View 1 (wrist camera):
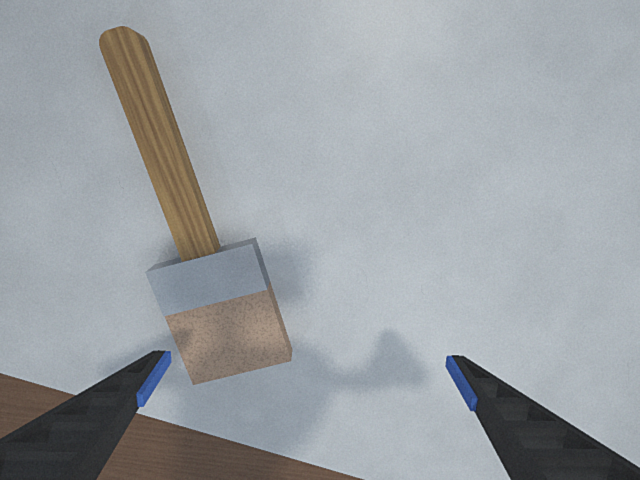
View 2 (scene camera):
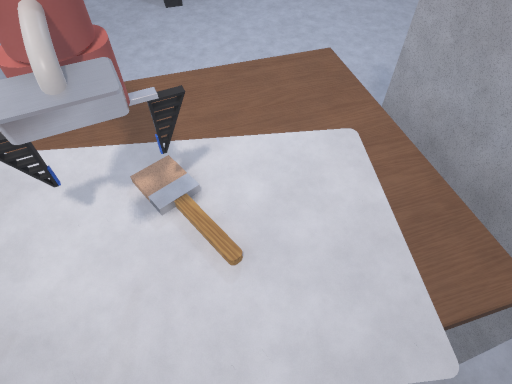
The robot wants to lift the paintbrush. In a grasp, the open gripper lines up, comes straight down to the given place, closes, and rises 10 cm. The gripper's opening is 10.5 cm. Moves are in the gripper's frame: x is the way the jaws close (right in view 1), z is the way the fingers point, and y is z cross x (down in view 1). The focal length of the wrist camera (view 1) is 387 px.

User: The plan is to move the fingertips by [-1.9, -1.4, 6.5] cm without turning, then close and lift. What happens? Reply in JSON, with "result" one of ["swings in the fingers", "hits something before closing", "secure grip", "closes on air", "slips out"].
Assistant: {"result": "hits something before closing"}
